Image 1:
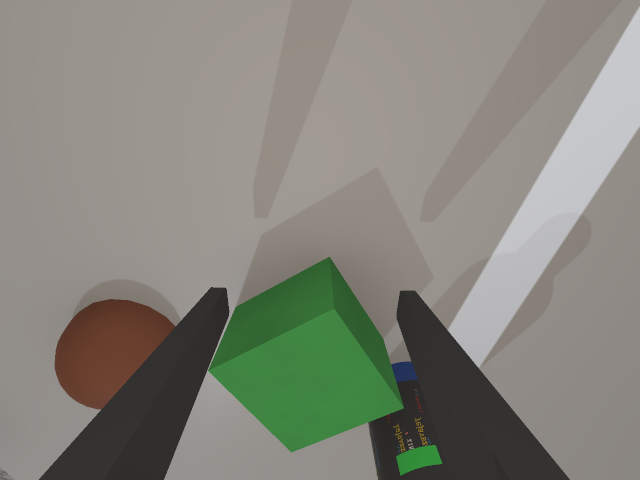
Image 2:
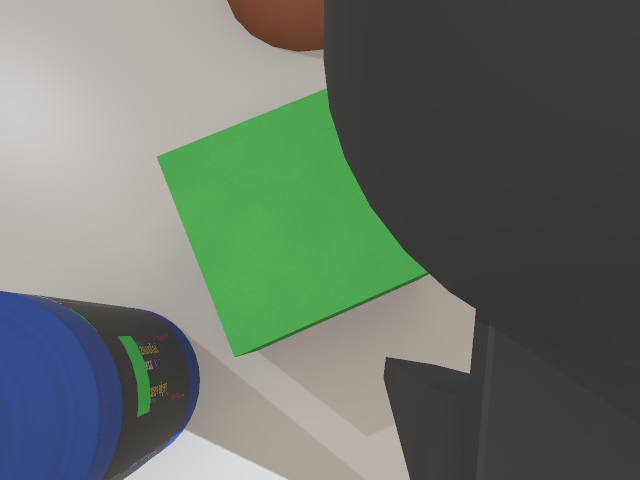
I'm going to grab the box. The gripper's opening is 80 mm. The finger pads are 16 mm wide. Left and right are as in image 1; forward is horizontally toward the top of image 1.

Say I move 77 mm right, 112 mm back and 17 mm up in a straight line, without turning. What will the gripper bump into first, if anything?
The box
